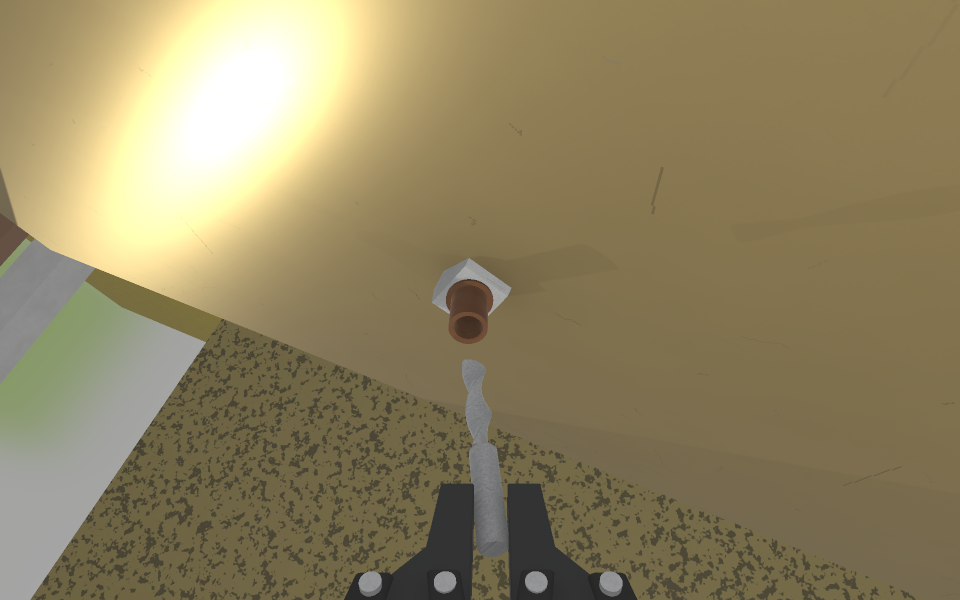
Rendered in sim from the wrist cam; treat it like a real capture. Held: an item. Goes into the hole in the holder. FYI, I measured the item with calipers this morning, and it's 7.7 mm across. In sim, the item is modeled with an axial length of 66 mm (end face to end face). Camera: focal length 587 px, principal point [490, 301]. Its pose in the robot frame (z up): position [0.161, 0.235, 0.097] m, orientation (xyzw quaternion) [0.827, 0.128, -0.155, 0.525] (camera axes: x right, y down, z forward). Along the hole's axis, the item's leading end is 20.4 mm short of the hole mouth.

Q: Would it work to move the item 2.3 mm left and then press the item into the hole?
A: Not yet. Swing the item's back end 6 deg left, pivoting on its leading end. Then make that move, and push it straight in.

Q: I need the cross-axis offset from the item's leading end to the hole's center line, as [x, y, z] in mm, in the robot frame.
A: [-2.1, -0.2, 1.0]

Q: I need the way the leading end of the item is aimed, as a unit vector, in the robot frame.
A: [-0.40, -0.53, -0.75]

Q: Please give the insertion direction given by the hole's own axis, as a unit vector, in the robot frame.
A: [-0.31, -0.54, -0.79]

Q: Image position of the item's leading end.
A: [473, 364]

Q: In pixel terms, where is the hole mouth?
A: [468, 328]

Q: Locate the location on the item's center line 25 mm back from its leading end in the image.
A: [479, 420]

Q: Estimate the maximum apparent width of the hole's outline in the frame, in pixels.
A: 28

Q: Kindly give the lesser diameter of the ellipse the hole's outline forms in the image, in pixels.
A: 23

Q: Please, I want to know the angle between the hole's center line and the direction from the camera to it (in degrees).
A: 36

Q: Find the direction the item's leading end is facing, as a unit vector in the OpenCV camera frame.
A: [-0.10, -0.55, 0.83]

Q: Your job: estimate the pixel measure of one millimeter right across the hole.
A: 2.8

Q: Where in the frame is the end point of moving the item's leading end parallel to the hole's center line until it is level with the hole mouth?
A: [474, 327]
